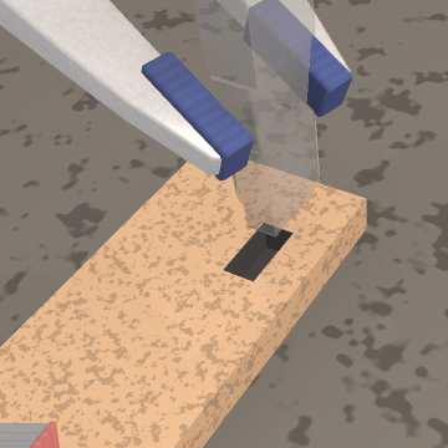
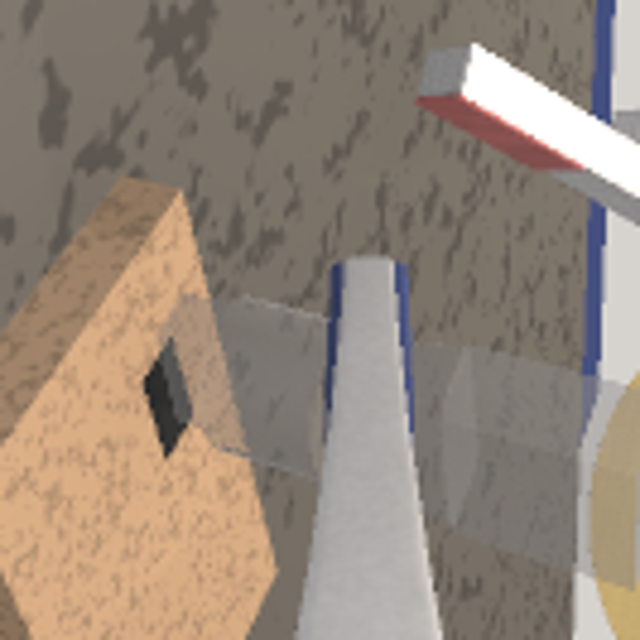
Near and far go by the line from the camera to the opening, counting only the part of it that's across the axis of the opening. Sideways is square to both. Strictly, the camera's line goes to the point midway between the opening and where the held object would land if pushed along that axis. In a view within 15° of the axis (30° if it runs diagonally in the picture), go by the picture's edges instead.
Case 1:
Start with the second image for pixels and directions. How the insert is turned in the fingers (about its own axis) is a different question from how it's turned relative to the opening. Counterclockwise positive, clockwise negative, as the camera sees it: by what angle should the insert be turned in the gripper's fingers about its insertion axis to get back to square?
-14°
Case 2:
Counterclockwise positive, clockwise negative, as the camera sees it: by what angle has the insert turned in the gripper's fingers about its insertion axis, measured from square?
14°
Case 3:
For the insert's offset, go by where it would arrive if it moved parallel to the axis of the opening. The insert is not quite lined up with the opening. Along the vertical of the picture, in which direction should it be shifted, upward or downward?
Downward
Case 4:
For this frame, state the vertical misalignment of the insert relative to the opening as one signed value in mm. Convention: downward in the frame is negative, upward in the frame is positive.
+5 mm
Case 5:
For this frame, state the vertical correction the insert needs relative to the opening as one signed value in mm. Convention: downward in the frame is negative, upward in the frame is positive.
-5 mm
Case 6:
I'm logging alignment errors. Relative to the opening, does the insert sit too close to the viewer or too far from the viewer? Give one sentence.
It sits too close to the viewer.
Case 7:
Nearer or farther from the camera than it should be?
nearer
